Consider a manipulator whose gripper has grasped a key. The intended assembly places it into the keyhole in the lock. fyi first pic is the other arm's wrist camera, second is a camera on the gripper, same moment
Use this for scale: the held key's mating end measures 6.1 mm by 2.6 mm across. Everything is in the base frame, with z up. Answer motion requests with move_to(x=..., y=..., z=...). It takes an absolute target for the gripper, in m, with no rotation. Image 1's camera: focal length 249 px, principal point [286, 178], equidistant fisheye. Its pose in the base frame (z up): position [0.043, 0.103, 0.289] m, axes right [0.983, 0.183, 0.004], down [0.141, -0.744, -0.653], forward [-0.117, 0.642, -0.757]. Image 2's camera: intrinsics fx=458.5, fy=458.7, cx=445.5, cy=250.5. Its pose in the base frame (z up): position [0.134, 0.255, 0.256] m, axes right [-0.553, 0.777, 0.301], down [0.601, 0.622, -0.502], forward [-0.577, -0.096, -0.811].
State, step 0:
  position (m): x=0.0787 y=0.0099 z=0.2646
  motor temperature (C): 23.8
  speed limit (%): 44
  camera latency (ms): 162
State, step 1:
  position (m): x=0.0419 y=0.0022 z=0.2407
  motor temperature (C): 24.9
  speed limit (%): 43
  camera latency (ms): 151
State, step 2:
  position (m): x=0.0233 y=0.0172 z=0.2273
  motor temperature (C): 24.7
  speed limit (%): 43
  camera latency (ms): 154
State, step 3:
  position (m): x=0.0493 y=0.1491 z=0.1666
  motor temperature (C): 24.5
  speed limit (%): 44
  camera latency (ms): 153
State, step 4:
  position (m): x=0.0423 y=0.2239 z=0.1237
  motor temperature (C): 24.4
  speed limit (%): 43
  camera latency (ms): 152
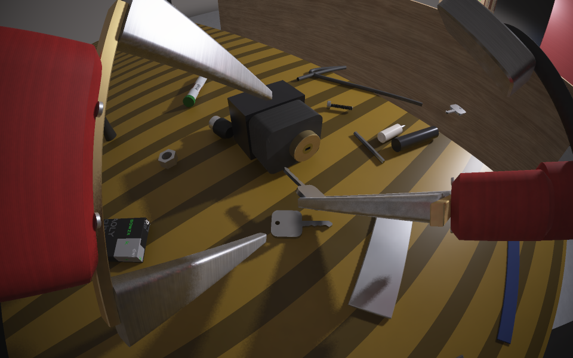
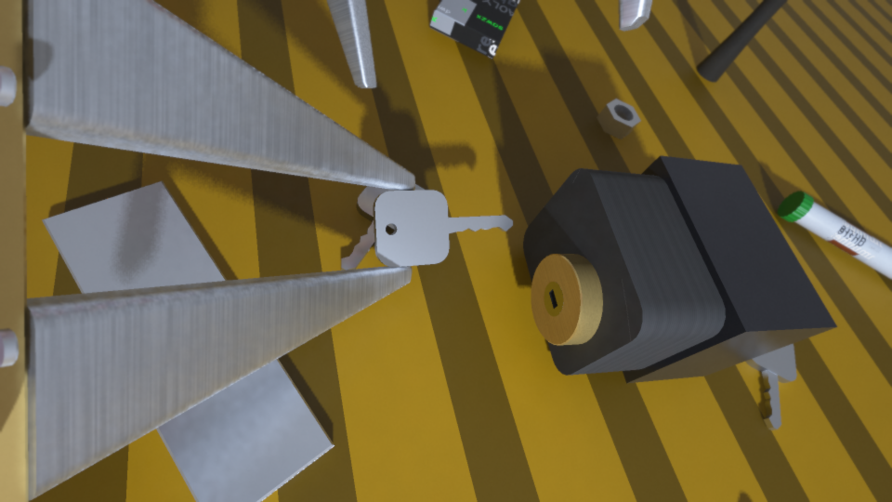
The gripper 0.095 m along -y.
move_to(x=0.0423, y=0.1289, z=0.1237)
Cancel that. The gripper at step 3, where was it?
x=0.0493 y=0.1491 z=0.1666
